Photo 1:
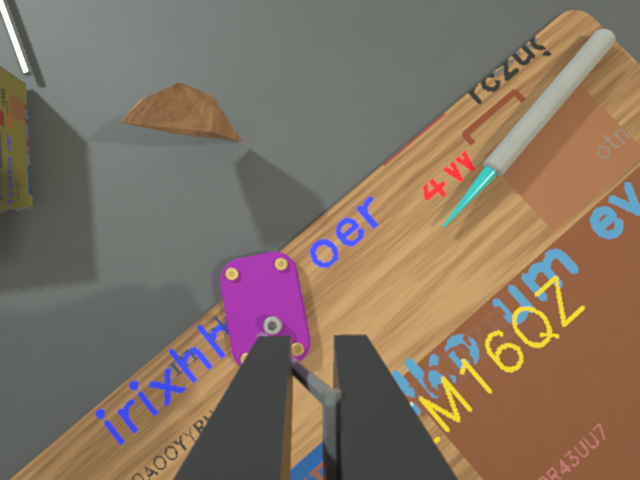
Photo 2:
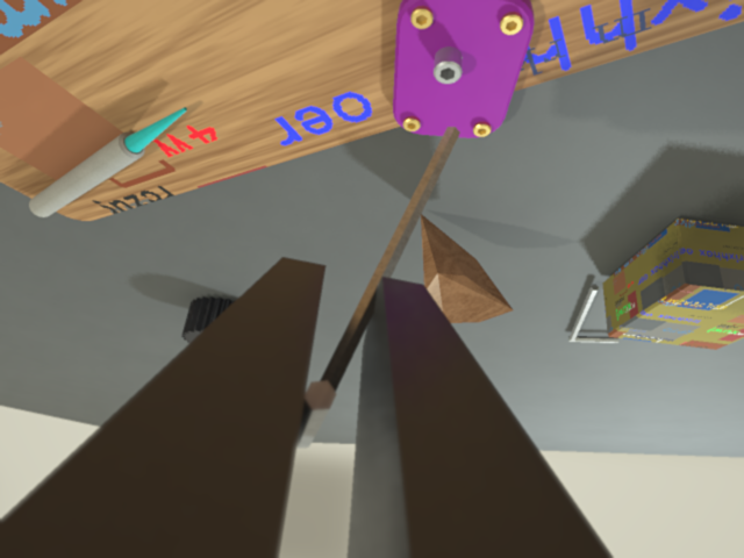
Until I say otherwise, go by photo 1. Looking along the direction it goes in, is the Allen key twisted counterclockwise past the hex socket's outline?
No.
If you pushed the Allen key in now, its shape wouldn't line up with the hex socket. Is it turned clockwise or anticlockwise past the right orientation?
It's turned clockwise past it.
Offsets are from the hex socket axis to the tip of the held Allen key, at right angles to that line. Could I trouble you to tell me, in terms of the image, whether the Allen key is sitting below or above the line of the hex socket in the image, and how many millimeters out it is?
Below, 1.9 mm
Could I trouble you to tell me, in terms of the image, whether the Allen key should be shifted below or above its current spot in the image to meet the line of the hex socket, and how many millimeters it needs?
Above, 1.9 mm
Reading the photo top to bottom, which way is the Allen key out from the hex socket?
Toward the bottom
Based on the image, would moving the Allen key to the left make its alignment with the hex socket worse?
Yes
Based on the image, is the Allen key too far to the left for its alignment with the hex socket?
Yes
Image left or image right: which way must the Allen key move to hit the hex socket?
Image right
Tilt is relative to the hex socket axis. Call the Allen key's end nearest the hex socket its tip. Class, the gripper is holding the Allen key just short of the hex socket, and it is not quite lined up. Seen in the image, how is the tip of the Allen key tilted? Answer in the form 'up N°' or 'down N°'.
up 3°
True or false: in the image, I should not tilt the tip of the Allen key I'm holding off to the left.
True
